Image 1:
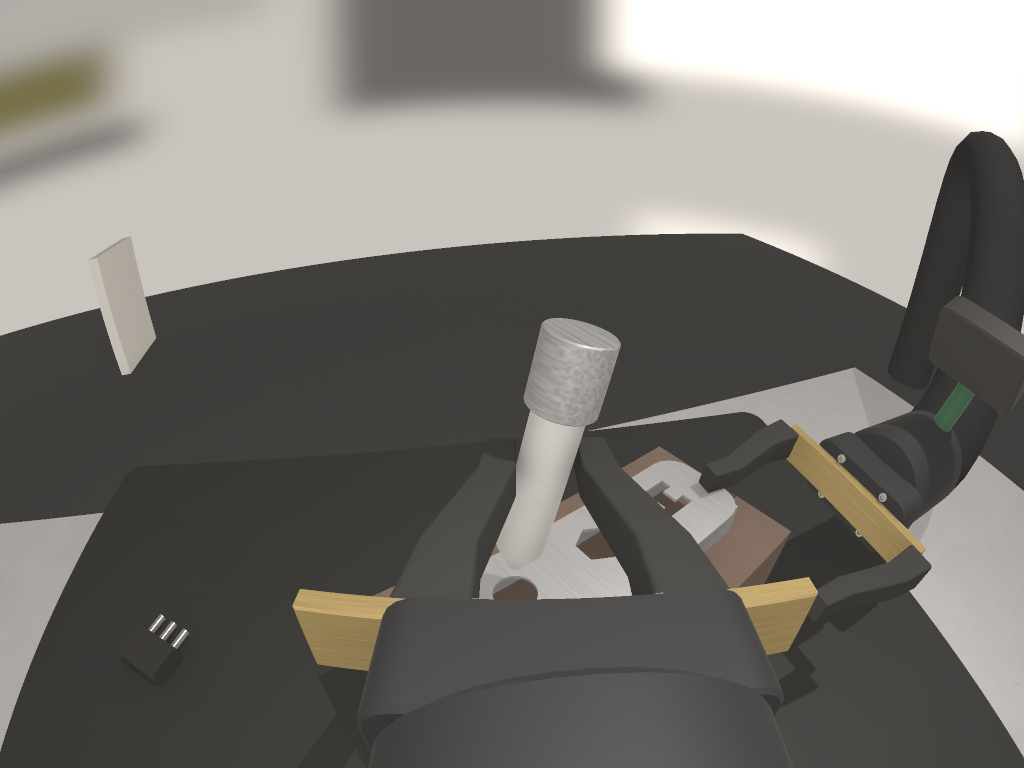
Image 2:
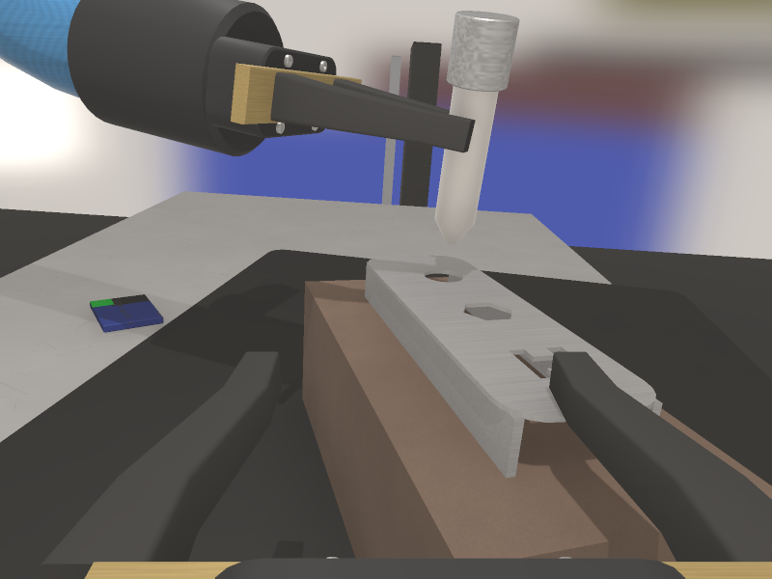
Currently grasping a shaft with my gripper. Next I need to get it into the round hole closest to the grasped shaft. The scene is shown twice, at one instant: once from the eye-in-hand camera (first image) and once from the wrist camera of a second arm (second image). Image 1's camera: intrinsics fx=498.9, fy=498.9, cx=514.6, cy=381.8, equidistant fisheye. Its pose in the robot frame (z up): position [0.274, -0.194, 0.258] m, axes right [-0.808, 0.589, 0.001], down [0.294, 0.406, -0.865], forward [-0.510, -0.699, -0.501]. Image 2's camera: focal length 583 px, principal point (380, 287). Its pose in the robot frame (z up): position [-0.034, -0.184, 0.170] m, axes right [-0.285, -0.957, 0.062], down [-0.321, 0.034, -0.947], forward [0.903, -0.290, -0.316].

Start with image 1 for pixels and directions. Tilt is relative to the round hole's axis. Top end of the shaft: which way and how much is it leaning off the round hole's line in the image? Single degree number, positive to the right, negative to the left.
12°
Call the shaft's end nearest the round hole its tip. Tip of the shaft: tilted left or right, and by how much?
Left by 12°
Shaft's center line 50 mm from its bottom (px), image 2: (468, 133)
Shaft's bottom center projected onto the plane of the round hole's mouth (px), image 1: (513, 589)
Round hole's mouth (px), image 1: (515, 593)
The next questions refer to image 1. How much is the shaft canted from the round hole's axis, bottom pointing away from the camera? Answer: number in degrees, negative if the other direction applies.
-5
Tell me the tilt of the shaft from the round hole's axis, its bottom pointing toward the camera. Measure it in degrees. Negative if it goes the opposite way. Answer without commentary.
5
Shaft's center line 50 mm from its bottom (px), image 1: (545, 458)
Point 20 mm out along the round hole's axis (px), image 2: (447, 233)
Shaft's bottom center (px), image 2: (451, 241)
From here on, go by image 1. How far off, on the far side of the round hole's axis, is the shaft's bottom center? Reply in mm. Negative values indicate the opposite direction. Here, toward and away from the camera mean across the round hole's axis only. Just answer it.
1.8
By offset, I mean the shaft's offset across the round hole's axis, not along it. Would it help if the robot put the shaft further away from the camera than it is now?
No
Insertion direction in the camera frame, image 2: [-0.06, 0.95, 0.32]
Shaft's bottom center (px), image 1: (513, 564)
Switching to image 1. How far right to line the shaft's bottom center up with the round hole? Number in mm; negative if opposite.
0.6
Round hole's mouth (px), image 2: (443, 276)
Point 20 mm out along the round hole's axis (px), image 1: (515, 562)
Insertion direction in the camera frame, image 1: [0.00, 0.87, 0.50]
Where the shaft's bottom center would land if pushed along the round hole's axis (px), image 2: (447, 276)
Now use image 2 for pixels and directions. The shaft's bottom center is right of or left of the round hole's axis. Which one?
Right
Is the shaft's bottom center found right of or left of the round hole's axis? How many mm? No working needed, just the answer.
Right, 1.9 mm
